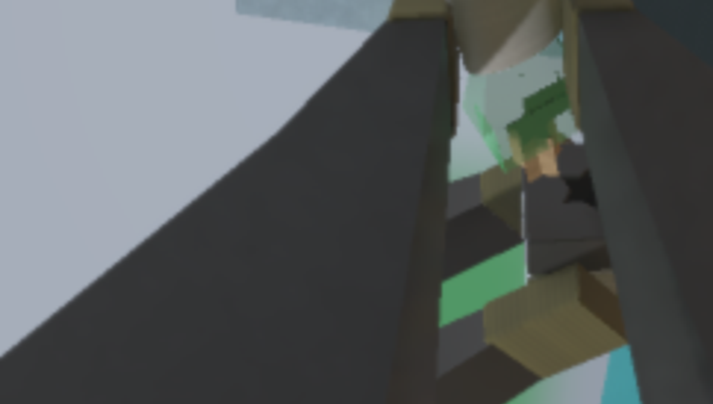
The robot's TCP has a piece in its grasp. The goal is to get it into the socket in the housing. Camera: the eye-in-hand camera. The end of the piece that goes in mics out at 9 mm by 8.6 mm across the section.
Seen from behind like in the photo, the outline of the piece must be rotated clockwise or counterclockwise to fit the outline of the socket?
clockwise

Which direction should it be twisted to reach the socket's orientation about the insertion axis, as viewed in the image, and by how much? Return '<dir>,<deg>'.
clockwise,26.3

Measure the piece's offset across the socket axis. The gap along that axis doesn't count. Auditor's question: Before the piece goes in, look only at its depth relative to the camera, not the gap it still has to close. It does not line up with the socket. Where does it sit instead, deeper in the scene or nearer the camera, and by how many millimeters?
Nearer the camera, 3.6 mm

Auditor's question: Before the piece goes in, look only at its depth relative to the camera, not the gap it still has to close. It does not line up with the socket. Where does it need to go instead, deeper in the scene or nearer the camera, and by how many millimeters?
Deeper in the scene, 3.6 mm

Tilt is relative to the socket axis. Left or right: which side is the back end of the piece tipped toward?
Left

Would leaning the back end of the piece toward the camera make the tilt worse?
Yes

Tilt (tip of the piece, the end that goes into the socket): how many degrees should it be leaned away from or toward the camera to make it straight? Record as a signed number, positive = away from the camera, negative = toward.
-7.4°

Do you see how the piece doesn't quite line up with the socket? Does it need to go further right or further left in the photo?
It needs to go further right.
